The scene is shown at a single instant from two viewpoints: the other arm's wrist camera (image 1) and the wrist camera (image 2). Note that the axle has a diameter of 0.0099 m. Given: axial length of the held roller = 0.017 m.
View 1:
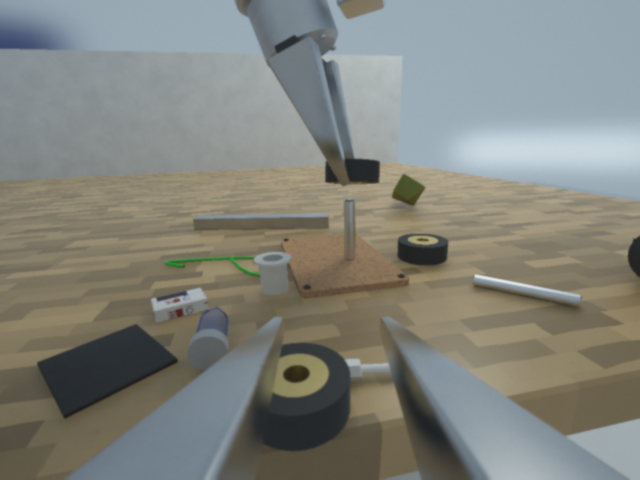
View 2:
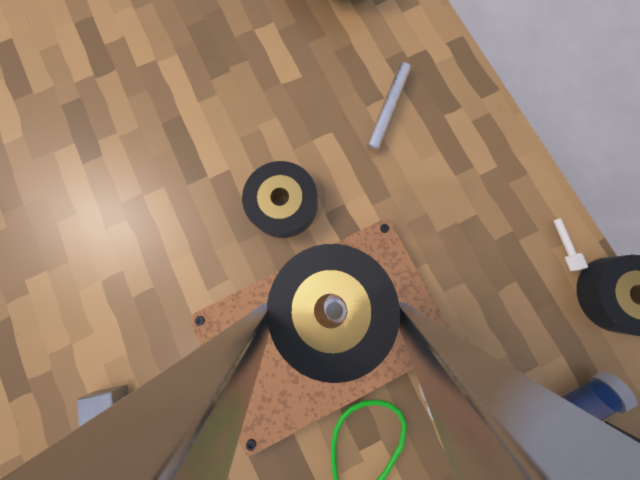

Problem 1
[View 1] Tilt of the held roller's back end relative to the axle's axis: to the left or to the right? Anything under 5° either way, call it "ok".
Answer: ok
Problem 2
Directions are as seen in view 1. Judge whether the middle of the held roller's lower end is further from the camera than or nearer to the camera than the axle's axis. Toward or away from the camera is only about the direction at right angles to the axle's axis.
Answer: nearer
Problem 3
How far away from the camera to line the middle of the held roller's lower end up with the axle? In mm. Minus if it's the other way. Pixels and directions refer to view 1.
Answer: 2
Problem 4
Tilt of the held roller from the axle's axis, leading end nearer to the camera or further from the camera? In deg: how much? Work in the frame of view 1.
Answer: nearer, 11°
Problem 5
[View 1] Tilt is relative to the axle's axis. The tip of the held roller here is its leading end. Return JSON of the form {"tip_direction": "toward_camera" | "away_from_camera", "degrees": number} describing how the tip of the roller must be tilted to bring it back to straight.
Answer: {"tip_direction": "away_from_camera", "degrees": 11}
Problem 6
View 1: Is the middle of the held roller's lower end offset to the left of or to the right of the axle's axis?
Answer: right
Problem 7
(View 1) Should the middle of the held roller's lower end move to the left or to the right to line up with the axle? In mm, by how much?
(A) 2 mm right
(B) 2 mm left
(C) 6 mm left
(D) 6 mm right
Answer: B
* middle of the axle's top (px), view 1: [349, 198]
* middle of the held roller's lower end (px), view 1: [352, 182]
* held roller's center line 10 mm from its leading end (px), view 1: [352, 170]
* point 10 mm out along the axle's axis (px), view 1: [349, 186]
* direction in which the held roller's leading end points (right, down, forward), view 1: [-0.02, 0.99, 0.11]
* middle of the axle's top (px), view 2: [334, 310]
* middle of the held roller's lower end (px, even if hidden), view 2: [338, 307]
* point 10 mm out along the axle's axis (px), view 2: [335, 312]
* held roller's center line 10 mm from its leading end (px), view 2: [333, 309]
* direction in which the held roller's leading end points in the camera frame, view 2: [0.20, 0.17, 0.97]
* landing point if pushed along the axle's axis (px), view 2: [337, 305]
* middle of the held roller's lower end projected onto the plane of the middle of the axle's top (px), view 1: [352, 199]
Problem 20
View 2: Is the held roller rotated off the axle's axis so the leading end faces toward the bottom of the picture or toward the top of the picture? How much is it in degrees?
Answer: 0°
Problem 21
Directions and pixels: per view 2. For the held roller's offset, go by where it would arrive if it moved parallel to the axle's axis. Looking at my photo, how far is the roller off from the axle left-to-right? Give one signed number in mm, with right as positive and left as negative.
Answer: +1 mm
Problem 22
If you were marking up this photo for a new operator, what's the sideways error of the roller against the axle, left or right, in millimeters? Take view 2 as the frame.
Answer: Right, 1 mm
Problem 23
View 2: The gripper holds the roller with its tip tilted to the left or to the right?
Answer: The tip is tilted to the right.
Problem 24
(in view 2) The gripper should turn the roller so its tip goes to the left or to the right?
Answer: So the tip goes to the left.
